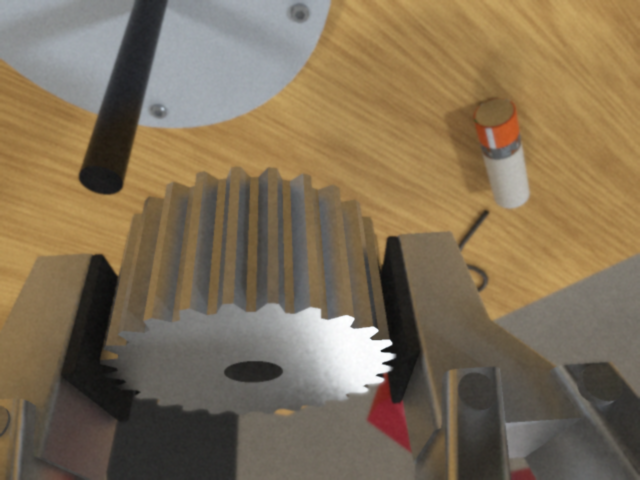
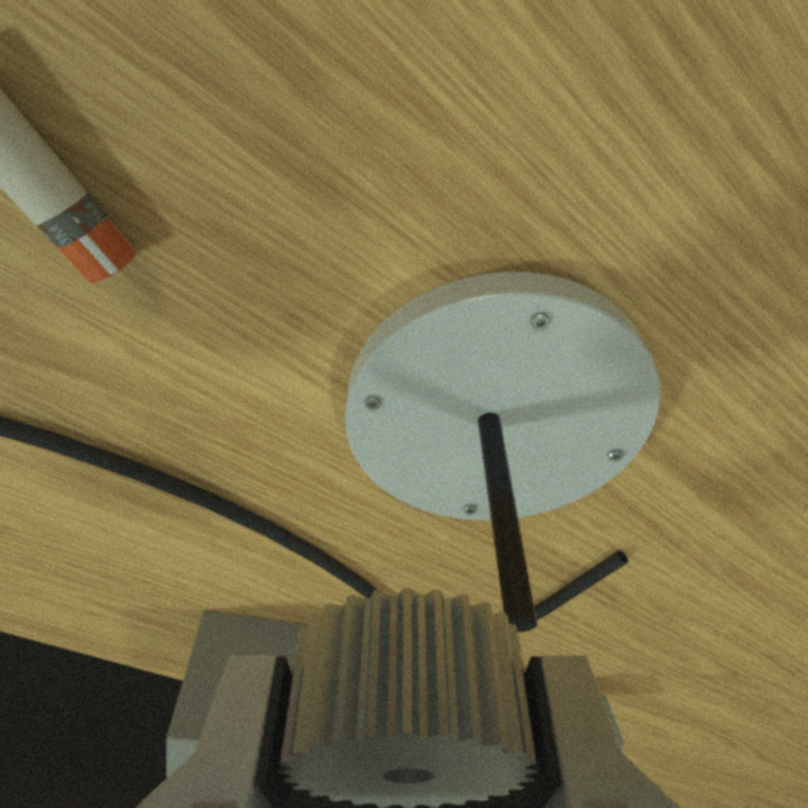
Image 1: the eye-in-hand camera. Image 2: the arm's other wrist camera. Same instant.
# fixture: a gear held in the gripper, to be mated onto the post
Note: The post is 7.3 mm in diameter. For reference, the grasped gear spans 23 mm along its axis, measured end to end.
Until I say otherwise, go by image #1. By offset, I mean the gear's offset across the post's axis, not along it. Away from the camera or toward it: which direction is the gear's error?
Away from the camera.

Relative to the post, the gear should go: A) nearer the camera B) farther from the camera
A

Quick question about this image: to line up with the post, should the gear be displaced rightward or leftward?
It should be displaced leftward.

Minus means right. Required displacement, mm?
28 mm
